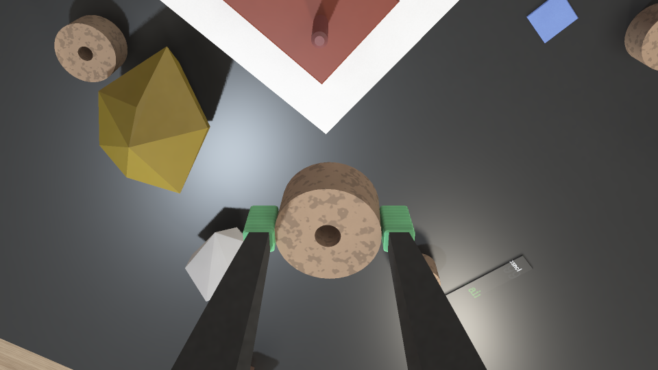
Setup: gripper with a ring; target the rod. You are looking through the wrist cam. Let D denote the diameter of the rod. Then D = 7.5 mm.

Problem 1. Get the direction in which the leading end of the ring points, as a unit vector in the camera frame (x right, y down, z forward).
[0.05, -0.47, 0.88]
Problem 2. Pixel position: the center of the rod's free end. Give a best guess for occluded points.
[319, 41]
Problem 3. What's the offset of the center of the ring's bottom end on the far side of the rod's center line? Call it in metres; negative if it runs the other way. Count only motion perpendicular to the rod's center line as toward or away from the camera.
0.037
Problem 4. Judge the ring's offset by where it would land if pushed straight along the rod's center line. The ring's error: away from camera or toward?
Away from the camera.
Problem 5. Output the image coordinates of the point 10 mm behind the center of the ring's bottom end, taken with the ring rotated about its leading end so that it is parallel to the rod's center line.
[330, 222]
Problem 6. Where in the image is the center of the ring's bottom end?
[330, 205]
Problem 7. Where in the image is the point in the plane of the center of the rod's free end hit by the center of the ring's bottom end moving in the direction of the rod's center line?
[330, 117]
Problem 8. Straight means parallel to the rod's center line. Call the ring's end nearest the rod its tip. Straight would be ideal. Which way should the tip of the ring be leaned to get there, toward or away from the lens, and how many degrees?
Toward the lens, 4°
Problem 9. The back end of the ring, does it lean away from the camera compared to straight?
No
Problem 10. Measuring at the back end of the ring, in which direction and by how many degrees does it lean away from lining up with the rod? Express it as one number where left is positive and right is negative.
+3°
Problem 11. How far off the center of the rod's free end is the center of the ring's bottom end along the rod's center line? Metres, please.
0.074 m
